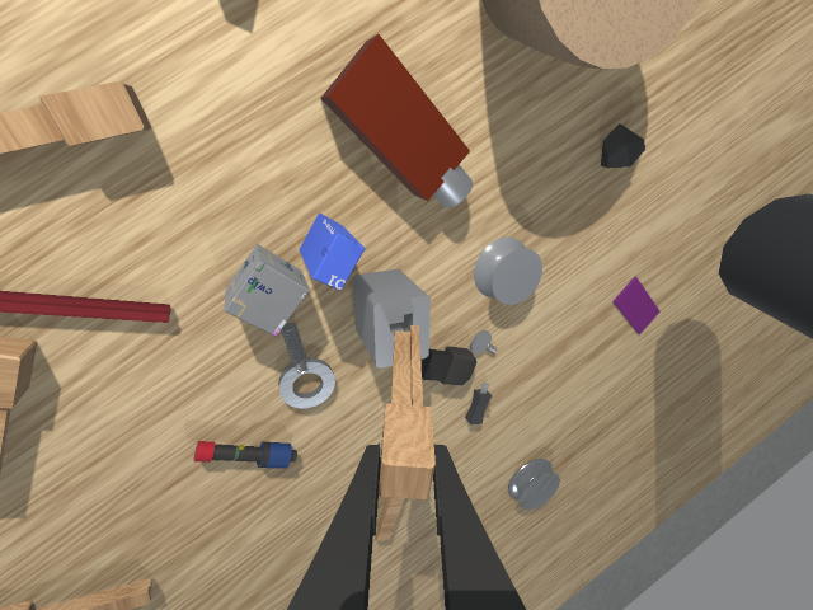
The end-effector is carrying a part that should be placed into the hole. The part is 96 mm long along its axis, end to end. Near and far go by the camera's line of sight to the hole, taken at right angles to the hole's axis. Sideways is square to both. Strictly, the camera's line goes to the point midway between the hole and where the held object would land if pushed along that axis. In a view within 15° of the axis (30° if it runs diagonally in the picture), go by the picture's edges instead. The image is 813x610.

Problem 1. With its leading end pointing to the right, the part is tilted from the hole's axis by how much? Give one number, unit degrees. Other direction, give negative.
19

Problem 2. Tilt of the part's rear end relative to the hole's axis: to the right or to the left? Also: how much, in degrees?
19 deg left

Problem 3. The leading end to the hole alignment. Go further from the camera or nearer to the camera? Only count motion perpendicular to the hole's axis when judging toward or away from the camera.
Nearer

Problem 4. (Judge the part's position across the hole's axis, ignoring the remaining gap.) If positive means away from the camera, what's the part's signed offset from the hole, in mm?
+4 mm

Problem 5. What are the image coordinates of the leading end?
(406, 334)

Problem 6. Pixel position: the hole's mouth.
(401, 326)

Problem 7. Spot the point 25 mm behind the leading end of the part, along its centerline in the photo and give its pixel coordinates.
(406, 360)

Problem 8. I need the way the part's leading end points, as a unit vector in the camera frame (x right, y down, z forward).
[0.00, -0.46, 0.89]

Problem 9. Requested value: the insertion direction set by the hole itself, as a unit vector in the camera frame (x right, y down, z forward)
[-0.37, -0.40, 0.84]

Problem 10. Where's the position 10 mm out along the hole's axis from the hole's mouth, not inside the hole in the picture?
(407, 334)

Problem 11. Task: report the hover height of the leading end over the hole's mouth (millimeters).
3

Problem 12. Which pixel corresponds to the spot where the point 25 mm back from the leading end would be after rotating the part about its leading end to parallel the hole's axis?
(423, 356)

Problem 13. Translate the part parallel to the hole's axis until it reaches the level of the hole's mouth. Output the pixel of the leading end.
(404, 331)
